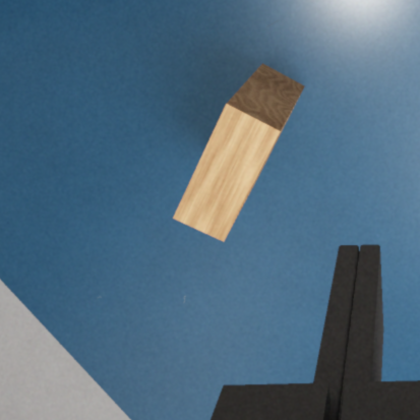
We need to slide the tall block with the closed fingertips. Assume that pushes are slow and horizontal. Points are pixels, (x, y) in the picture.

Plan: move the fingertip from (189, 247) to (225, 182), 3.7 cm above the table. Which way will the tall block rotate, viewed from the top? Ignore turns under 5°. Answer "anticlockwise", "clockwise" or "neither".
neither

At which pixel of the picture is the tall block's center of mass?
(244, 146)

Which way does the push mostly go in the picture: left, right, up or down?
up
